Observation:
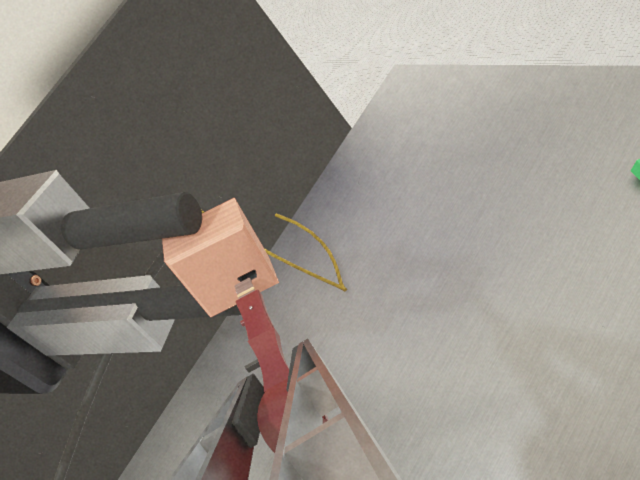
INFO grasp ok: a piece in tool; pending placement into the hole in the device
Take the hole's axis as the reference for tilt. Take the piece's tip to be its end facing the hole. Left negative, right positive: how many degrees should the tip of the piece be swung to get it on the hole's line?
2°
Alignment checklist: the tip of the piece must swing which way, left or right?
right
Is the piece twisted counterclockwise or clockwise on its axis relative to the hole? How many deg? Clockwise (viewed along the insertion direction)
Clockwise, 1°
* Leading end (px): (243, 284)
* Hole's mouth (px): (248, 277)
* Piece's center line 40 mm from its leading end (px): (281, 385)
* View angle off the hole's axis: 42°
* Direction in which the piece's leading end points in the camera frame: [-0.37, -0.57, 0.73]
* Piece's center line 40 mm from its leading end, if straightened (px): (275, 386)
